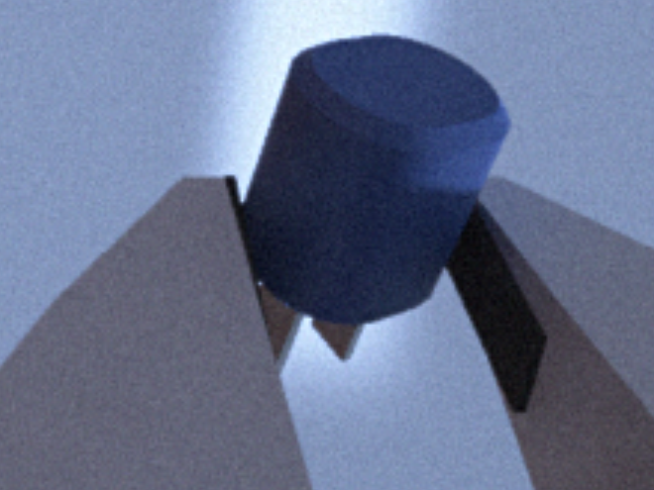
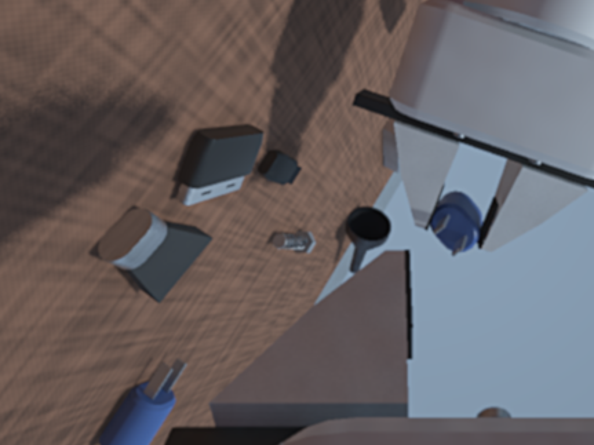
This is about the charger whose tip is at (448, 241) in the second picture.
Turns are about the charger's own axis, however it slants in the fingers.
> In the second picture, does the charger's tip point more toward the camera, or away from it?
Toward

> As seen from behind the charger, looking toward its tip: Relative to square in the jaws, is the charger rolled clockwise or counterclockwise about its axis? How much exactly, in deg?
28.7° counterclockwise

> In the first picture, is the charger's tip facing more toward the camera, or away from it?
Away
